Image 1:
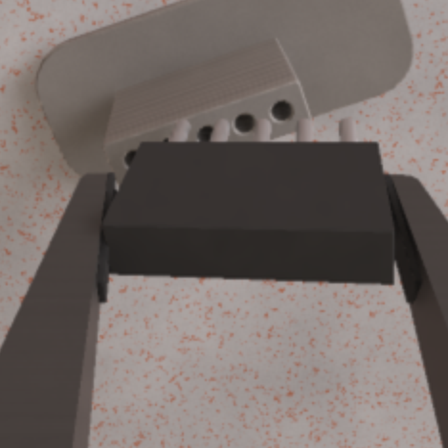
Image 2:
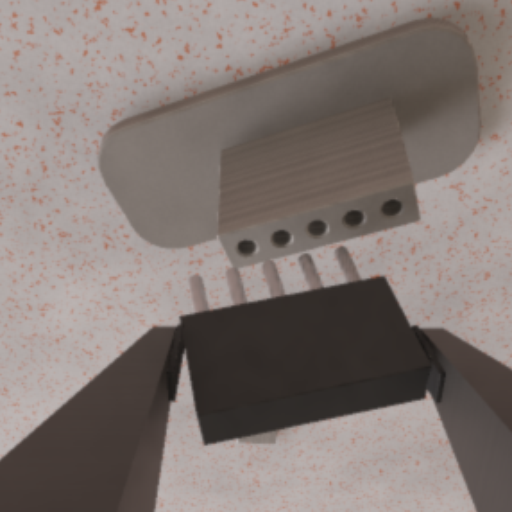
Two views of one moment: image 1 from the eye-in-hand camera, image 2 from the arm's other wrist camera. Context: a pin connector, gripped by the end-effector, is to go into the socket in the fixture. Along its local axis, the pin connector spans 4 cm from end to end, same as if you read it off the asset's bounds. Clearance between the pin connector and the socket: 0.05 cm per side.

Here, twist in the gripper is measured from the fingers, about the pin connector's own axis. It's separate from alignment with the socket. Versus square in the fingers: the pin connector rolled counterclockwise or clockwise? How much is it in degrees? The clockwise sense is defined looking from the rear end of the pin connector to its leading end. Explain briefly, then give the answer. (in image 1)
Across its leading end, its midline runs from x=175, y=126 to x=355, y=125
Square in the fingers, that would run from x=175, y=117 to x=354, y=133
So it's rolled about 6° counterclockwise
Answer: counterclockwise, 6°

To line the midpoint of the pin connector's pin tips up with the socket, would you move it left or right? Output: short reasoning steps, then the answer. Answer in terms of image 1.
Leading end at x=263, y=125, socket at x=207, y=136
Gap along the axis ≈ 6.2 mm
Pushed straight in, it lands at x=259, y=113
Its miss has a component of 55.3 px right
Scale that way ≈ 4.89 px/mm
Offset = 55.3 / 4.89 = 11.3 mm
Answer: left

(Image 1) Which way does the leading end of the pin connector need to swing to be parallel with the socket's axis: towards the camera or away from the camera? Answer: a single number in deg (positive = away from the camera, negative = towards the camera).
+2

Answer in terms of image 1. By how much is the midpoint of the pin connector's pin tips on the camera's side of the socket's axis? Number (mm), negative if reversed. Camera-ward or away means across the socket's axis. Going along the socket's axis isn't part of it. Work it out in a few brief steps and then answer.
Image 1: leading end at x=263, y=125, socket at x=207, y=136
Image 2: leading end at x=268, y=266, socket at x=317, y=229
Let g be the gap along the axis, d the offset away from image 1's camera, and s the offset to the right in image 1
s ≈ 11.3 mm
In image 1 it looks -1.0 mm out along the axis: 0.41 g + 0.91 d - 0.09 s = -1.0
In image 2 it looks 6.3 mm out along the axis: 0.64 g - 0.77 d + 0.02 s = 6.3
Solving: g = 6.2 mm, d = -2.8 mm
Answer: +2.8

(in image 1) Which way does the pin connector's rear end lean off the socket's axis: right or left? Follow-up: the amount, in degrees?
left, 11°

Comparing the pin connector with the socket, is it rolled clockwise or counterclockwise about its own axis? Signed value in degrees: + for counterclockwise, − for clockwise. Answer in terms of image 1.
-14
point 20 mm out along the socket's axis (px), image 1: x=212, y=182
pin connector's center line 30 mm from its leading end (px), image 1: x=250, y=214
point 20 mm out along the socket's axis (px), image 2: x=324, y=296
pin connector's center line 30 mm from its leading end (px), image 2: x=302, y=366
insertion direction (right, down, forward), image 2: [-0.01, -0.79, 0.61]
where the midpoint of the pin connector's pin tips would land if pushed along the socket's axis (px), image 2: x=267, y=247
